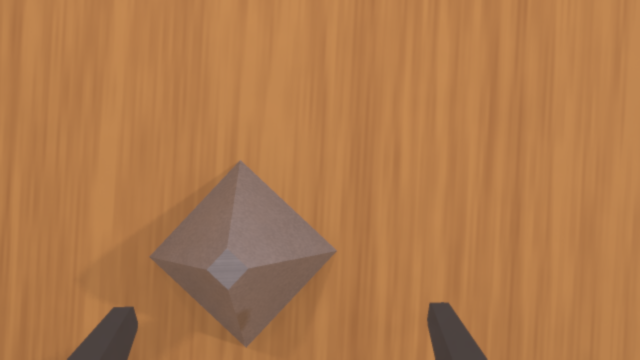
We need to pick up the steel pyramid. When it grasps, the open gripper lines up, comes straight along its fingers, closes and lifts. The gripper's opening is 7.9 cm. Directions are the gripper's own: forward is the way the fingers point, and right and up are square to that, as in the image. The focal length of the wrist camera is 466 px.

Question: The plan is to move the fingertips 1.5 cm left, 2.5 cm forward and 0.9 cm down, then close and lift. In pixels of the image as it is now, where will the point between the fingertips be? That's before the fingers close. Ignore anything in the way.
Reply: [241, 277]

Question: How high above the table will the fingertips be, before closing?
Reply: 1.8 cm

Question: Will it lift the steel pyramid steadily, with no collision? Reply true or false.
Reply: false
